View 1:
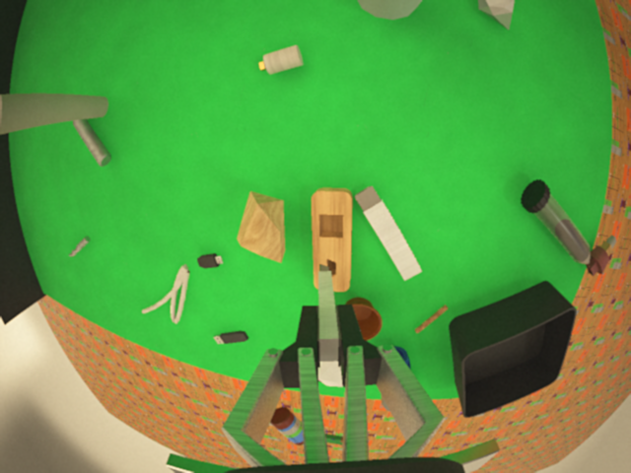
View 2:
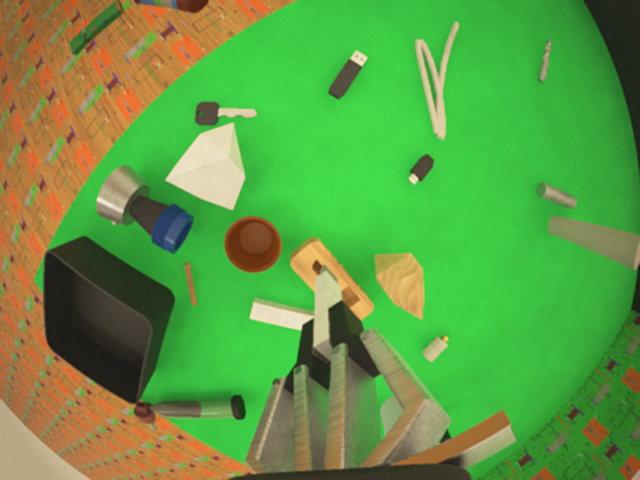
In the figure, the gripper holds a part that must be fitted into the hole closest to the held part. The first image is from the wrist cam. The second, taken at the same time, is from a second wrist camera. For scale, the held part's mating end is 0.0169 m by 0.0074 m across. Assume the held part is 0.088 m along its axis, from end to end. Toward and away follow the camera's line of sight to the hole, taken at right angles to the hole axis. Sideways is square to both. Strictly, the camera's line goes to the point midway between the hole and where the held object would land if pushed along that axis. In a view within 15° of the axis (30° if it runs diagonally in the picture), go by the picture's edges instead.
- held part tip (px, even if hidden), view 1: (324, 272)
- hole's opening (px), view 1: (331, 268)
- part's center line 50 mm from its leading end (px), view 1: (326, 308)
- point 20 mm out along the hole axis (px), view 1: (328, 280)
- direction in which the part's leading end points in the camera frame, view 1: [0.00, -0.35, 0.94]
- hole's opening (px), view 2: (319, 269)
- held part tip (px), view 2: (327, 273)
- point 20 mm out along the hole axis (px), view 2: (322, 278)
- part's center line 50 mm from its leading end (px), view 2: (329, 310)
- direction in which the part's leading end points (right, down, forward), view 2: [0.00, -0.35, 0.94]
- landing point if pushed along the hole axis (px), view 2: (325, 268)
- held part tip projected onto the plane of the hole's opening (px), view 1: (326, 266)
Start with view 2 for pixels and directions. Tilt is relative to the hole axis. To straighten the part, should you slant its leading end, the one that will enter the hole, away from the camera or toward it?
away
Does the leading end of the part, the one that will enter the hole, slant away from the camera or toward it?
toward
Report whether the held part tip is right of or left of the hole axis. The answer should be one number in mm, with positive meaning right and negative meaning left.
+5
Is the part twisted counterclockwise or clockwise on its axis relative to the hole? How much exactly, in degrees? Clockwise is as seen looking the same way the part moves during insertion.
0°
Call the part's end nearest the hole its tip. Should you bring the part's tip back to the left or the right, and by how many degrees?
The left, 9°
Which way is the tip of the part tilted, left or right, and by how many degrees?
Right, 9 degrees
